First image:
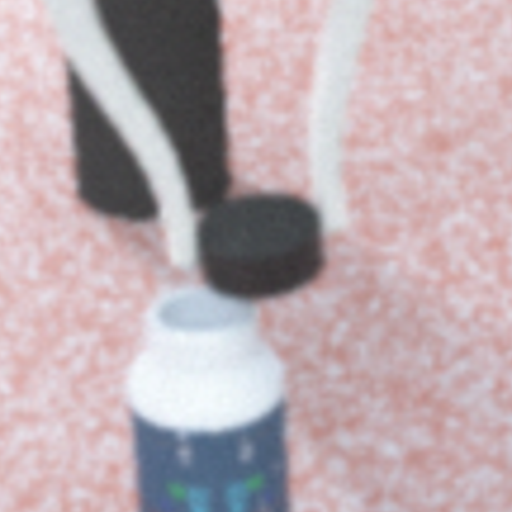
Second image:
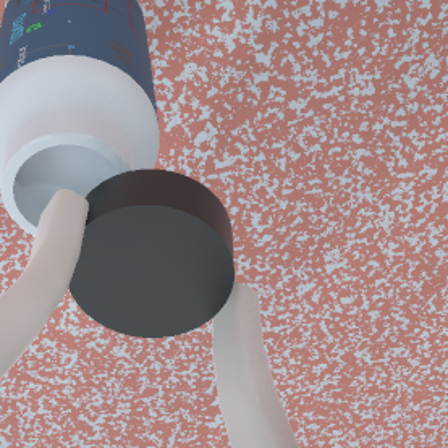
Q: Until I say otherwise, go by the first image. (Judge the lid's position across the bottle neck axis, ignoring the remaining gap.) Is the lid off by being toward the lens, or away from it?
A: Away from the lens, 7.1 mm.
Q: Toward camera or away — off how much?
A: 7.1 mm away from the camera.
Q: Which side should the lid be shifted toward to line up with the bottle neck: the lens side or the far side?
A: the lens side
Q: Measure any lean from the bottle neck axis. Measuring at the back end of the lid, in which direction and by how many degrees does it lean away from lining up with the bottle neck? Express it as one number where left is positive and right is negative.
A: +5.0°
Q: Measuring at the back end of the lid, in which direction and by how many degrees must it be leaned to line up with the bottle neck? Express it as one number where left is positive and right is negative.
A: -5.0°
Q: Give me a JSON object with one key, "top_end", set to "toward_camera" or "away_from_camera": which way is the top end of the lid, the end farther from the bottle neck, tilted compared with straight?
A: {"top_end": "toward_camera"}
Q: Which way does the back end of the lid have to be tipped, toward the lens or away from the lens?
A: Away from the lens
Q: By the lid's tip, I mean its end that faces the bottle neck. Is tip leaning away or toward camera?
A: away
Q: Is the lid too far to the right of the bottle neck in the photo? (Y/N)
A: Y
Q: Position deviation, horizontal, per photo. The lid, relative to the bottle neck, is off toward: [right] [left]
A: Right
